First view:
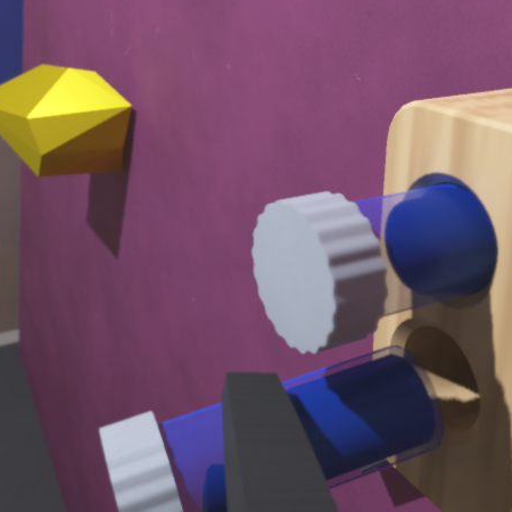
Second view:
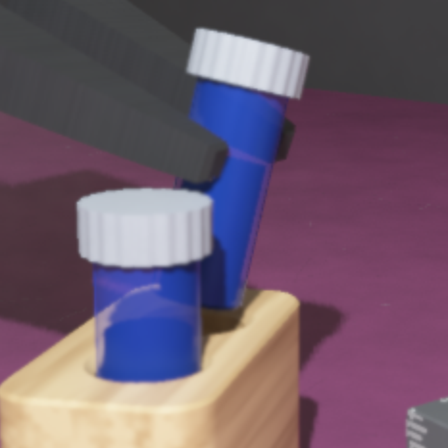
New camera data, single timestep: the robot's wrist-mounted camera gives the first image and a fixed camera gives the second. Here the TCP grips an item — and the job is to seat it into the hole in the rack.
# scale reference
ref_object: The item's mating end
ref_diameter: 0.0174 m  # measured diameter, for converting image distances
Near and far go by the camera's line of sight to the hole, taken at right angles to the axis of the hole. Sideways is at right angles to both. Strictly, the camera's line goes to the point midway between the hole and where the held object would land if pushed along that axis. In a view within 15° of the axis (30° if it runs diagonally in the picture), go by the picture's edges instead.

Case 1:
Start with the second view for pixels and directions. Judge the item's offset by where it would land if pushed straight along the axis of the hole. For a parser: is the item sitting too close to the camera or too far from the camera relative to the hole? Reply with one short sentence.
It is too far from the camera.
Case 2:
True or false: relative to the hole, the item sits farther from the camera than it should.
True
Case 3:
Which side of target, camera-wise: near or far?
Far.
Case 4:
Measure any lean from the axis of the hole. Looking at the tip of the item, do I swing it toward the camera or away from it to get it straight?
Away
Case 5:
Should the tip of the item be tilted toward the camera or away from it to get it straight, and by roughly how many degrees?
Away from the camera, 7°
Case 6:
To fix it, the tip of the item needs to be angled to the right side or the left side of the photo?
It needs to be angled to the right side.
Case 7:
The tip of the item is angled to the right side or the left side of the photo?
It is angled to the left side.
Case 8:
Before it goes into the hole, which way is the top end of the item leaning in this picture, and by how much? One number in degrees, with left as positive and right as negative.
-13°
